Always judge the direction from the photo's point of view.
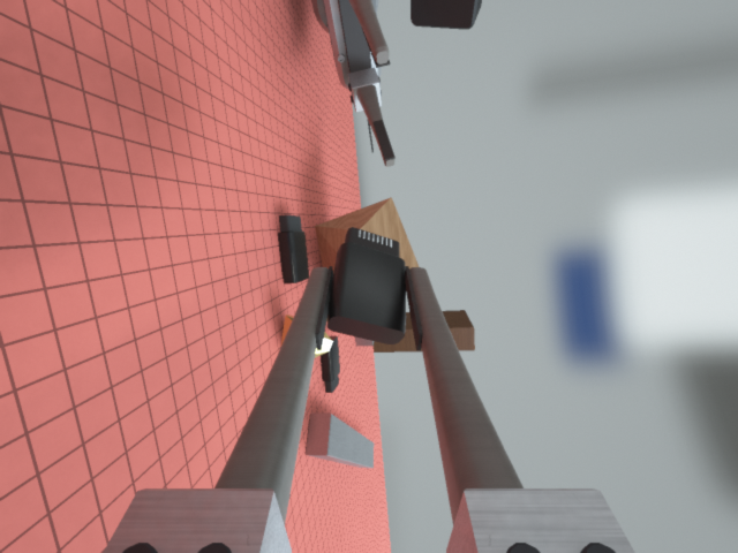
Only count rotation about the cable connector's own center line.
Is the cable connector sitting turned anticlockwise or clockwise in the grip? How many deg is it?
21° clockwise
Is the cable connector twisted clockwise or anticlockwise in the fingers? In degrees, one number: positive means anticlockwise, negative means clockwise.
-21
